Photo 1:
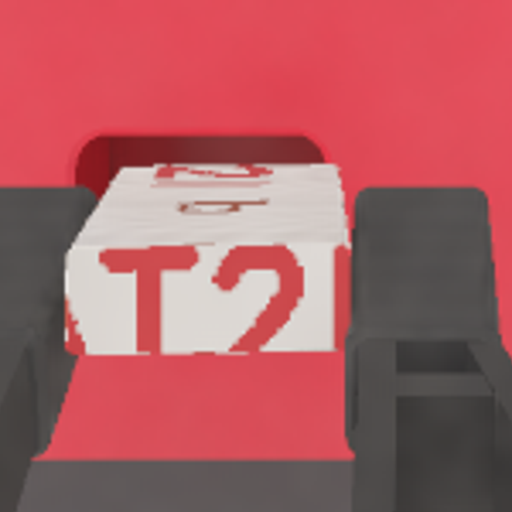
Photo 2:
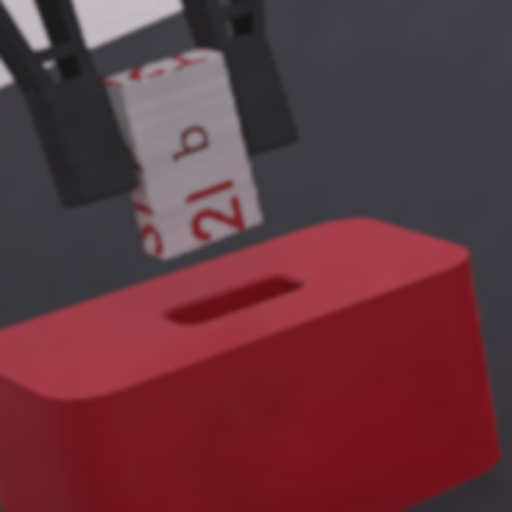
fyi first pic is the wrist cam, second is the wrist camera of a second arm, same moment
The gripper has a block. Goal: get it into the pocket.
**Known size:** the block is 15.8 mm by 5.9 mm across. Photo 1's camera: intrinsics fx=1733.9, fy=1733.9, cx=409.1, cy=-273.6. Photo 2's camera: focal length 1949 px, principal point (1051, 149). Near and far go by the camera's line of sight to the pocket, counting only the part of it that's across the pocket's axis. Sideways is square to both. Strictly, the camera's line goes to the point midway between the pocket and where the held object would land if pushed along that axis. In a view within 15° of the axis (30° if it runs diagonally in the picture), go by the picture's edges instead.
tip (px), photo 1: (229, 207)
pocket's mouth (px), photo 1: (199, 198)
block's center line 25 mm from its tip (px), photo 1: (210, 290)
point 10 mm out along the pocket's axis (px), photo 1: (183, 228)
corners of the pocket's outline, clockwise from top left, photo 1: (74, 135), (325, 135), (325, 261), (73, 261)
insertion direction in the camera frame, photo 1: [0.00, 0.06, 1.00]
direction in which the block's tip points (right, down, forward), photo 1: [-0.06, 0.09, 0.99]
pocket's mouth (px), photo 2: (235, 298)
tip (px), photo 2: (205, 236)
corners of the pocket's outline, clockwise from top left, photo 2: (157, 313), (276, 272), (310, 284), (190, 326)
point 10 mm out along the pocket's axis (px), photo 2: (222, 237)
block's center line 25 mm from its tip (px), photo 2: (165, 79)
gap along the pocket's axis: 12 mm
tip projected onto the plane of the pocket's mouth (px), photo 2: (219, 308)
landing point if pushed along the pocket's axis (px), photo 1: (244, 174)
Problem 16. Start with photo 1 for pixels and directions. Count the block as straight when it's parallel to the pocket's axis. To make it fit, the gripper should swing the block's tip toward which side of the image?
Right
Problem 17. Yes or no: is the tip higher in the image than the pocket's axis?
yes
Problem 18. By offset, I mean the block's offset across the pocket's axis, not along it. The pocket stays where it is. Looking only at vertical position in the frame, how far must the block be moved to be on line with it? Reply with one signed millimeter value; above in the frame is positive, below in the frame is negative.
-2 mm
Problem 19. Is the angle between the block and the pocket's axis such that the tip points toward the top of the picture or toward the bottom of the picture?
down
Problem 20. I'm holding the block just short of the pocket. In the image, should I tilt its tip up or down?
Up
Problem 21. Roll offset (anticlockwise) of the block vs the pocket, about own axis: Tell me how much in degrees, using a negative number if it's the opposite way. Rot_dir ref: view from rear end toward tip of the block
0.0
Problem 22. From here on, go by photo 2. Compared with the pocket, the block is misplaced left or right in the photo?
Left
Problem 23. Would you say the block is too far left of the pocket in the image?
Yes
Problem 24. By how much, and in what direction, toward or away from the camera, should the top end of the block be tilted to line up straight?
3.1° away from the camera
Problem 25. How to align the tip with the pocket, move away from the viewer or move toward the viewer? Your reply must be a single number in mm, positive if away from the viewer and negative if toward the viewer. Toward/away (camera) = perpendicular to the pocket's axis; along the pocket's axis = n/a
3
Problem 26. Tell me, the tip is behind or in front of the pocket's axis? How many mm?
in front, 3 mm
